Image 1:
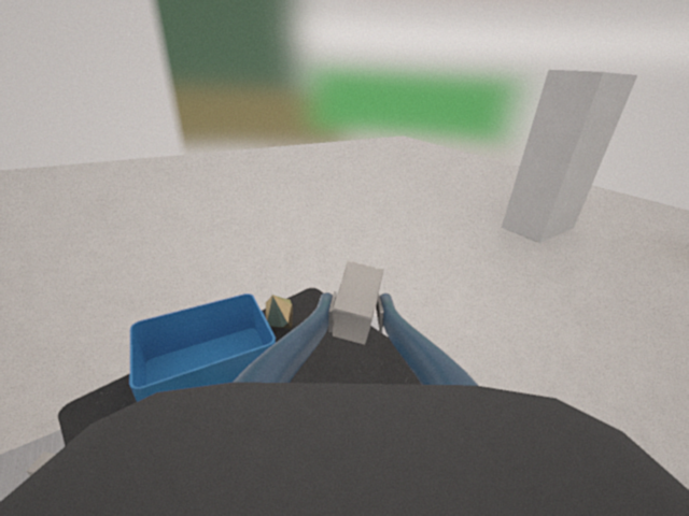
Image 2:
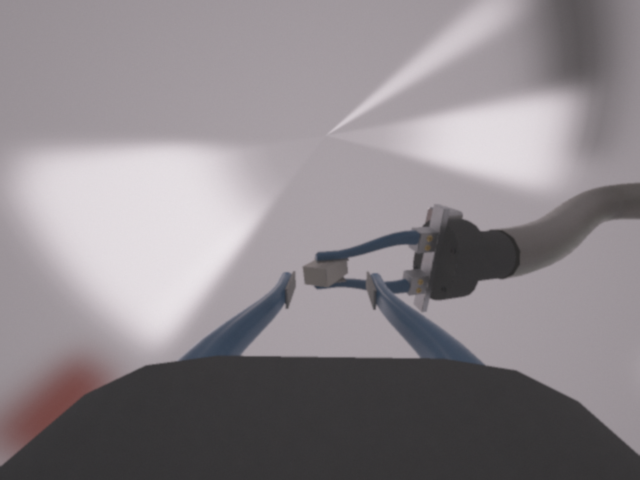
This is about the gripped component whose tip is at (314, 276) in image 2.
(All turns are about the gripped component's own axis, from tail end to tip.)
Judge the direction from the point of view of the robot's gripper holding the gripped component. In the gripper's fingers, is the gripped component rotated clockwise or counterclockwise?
Clockwise
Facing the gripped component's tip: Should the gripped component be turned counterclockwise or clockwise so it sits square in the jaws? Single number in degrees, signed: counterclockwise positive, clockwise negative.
-14
